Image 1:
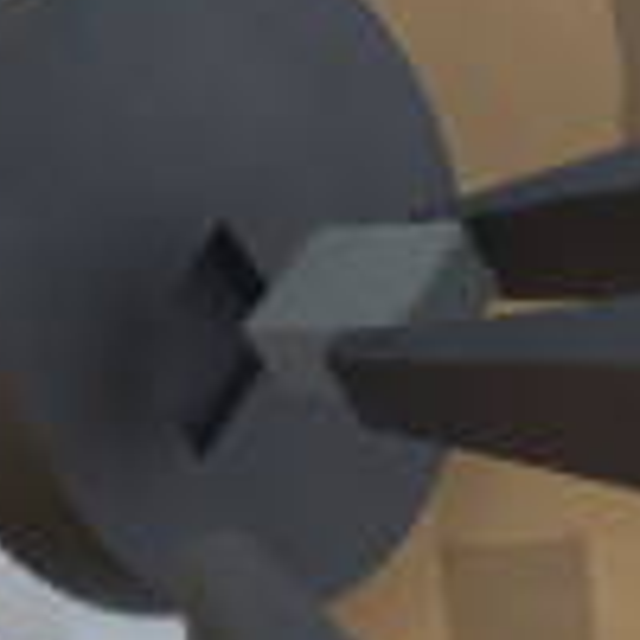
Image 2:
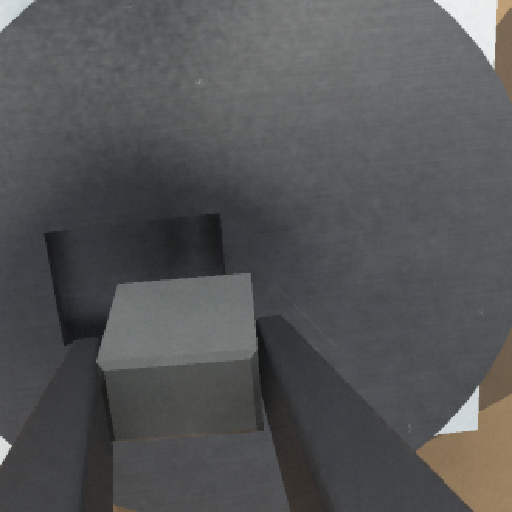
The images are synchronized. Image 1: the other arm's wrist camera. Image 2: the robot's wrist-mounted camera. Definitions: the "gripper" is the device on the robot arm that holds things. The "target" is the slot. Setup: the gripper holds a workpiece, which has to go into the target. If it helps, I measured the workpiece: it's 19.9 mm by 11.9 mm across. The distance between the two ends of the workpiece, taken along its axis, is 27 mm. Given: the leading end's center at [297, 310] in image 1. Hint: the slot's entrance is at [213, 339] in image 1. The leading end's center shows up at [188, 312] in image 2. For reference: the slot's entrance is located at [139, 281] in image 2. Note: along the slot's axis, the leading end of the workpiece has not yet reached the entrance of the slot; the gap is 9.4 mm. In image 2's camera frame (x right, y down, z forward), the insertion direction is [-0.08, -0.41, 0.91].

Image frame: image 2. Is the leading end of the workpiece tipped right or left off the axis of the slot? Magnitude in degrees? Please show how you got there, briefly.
Leading end at [188, 312]
20 mm back along its center line: [183, 374]
If it were straight, that would be at [197, 371]
The difference has a component of 14.5 px left
At about 7.59 px/mm, that's 14.5 / 7.59 = 1.9 mm
Its rear end leans asin(1.9 / 20) = 5° that way, so its leading end points right
Answer: 5° right

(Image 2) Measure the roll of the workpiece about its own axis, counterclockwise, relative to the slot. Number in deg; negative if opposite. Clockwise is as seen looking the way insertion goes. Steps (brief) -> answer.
Across its leading end, its midline runs from [129, 317] to [247, 307]
Matched to the slot, that would run from [129, 316] to [247, 307]
So it's rolled about 0°
Answer: 0

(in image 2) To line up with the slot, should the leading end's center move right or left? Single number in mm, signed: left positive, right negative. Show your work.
Leading end at [188, 312], slot at [139, 281]
Gap along the axis ≈ 9.4 mm
Pushed straight in, it lands at [184, 289]
Its miss has a component of 44.0 px right
Scale that way ≈ 6.2 px/mm
Offset = 44.0 / 6.2 = 7.1 mm
Answer: 7.1

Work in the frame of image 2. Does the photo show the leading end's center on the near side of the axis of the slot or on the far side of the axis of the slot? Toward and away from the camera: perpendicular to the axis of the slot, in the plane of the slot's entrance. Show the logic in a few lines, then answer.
Image 2: leading end at [188, 312], slot at [139, 281]
Image 1: leading end at [297, 310], slot at [213, 339]
Let g be the gap along the axis, d the offset away from image 2's camera, and s the offset to the right in image 2
s ≈ 7.1 mm
In image 2 it looks 4.9 mm out along the axis: 0.36 g + 0.93 d - 0.07 s = 4.9
In image 1 it looks 11.6 mm out along the axis: 0.73 g + 0.41 d + 0.54 s = 11.6
Solving: g = 9.4 mm, d = 2.2 mm
Answer: Far side

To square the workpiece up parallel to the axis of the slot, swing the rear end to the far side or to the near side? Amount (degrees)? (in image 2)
1° to the near side
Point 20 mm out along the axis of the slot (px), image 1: [326, 327]
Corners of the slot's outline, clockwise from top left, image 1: [223, 218], [293, 323], [202, 462], [125, 355]
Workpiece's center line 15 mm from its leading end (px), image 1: [379, 309]
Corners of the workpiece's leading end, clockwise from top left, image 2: [125, 286], [245, 276], [250, 337], [134, 346]
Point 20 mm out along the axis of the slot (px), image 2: [141, 332]
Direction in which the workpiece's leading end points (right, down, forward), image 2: [0.02, -0.43, 0.90]
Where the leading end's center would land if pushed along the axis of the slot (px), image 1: [245, 316]

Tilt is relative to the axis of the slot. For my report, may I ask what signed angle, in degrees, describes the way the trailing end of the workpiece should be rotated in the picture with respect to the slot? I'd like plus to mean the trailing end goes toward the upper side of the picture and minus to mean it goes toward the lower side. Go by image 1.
+4°

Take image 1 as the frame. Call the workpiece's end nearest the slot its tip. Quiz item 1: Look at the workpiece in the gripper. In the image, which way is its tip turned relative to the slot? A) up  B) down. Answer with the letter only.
A
